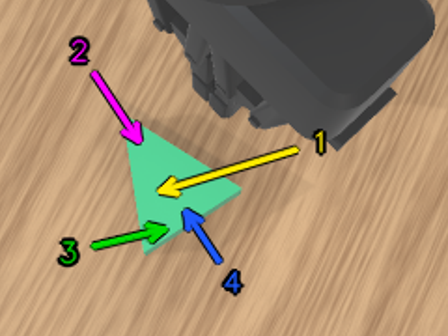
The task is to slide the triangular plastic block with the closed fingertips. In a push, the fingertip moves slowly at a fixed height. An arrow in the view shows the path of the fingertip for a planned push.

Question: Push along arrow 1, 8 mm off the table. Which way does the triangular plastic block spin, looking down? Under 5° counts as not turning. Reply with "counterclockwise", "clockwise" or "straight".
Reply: clockwise
